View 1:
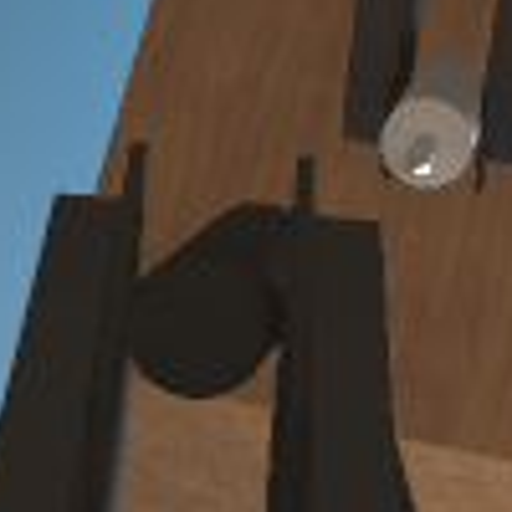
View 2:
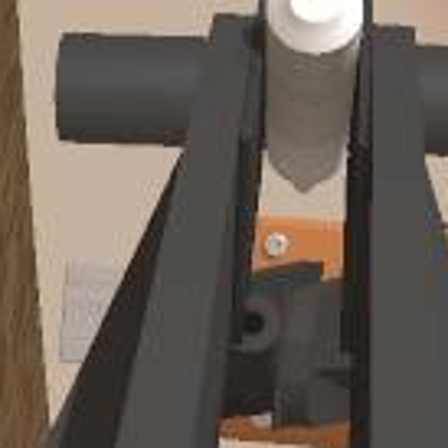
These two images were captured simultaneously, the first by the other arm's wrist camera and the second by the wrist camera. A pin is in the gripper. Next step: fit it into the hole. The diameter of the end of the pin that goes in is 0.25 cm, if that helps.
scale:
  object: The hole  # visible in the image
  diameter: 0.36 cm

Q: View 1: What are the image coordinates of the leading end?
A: (412, 169)

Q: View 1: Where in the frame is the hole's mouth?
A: (258, 265)

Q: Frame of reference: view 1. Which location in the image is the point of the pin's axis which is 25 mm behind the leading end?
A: (435, 125)

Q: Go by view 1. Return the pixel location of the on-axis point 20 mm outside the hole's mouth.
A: (299, 223)

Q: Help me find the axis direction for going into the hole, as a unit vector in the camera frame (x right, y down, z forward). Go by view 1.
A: [-0.15, 0.00, -0.99]

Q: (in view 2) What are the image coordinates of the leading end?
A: (303, 193)

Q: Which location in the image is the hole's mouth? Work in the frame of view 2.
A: (250, 322)

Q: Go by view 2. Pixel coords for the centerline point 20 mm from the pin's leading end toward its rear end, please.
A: (307, 128)

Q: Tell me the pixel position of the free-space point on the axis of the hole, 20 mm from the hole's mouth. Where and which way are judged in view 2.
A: (252, 277)

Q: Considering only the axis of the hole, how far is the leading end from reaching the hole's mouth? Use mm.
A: 52.9 mm

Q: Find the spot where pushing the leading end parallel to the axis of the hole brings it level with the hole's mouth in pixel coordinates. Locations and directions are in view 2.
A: (287, 331)

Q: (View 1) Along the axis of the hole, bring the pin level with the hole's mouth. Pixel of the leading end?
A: (335, 266)

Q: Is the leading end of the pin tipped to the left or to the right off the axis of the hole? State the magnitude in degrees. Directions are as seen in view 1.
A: 1° right

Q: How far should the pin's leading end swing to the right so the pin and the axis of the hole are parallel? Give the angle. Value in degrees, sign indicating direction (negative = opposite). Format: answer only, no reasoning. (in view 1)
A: -1

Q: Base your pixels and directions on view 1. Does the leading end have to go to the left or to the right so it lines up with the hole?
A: left

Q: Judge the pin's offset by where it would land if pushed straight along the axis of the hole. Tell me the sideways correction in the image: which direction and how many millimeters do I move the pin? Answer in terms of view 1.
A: Left, 5.2 mm

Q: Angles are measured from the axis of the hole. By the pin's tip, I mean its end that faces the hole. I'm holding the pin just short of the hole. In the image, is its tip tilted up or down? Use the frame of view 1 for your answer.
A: Down
